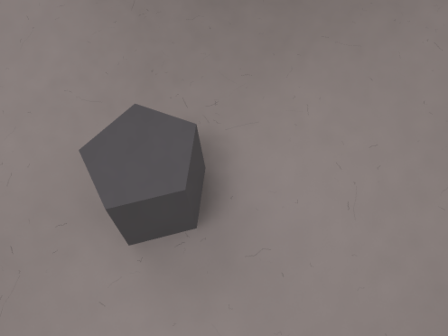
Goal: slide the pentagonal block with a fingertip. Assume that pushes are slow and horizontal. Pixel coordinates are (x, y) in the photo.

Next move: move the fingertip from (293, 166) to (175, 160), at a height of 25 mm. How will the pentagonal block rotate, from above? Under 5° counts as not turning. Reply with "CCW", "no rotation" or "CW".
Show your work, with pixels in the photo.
In the photo, it goes mostly left.
The center of mass is at (149, 175).
The push's line passes above the center of mass.
Pushing left, above the center of mass, turns it counterclockwise.
Answer: CCW
